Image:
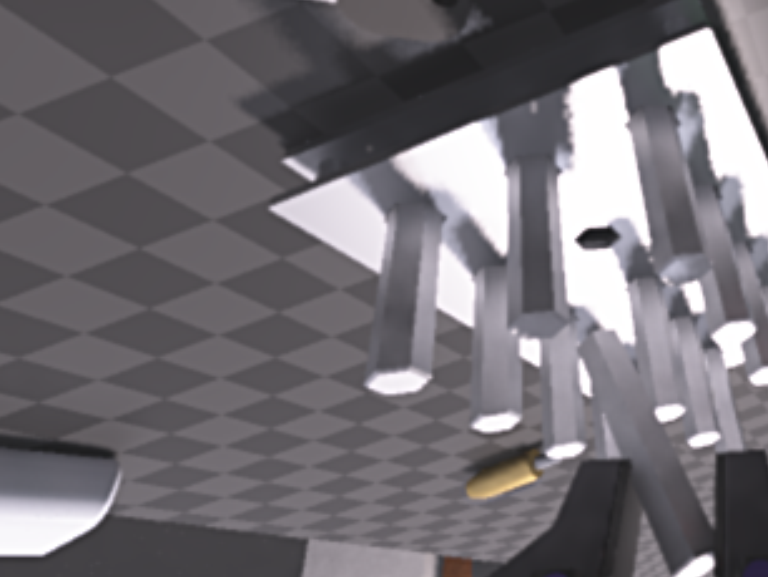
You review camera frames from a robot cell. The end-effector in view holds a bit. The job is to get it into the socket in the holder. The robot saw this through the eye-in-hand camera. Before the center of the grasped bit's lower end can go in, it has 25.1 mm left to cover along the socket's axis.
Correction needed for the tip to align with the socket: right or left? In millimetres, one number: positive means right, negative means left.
+2.1
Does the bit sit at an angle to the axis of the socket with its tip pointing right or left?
left
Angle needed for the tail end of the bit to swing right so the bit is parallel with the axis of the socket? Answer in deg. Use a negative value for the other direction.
-15
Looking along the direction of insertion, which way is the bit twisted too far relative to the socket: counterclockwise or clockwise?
clockwise
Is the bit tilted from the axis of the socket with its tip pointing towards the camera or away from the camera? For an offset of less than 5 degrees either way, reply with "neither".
away
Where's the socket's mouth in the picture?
(597, 238)
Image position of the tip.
(598, 342)
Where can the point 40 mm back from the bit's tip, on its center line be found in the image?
(689, 544)
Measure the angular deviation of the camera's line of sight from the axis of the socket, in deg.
54 degrees
